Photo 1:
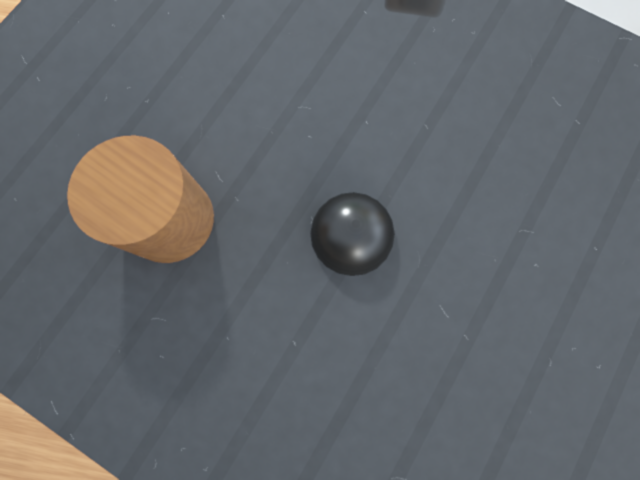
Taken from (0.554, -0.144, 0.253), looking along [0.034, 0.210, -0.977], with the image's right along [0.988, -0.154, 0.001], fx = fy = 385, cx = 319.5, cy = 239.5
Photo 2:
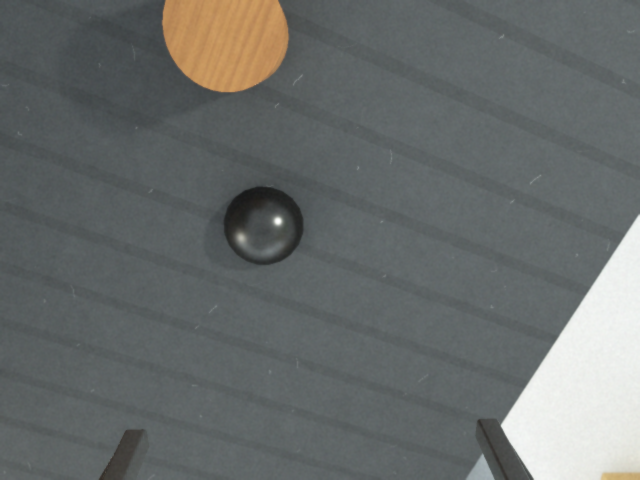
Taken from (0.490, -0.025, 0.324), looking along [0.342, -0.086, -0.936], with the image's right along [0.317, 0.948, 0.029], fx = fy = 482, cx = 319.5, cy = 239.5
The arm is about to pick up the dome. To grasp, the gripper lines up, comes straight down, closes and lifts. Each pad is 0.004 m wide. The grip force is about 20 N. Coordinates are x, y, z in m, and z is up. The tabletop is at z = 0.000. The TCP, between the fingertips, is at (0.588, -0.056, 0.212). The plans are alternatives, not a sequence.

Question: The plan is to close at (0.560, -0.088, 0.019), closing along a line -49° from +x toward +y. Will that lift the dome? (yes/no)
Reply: no

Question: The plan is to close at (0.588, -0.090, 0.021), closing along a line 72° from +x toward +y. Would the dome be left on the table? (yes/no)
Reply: yes

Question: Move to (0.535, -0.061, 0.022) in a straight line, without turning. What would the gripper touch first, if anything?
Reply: Nothing
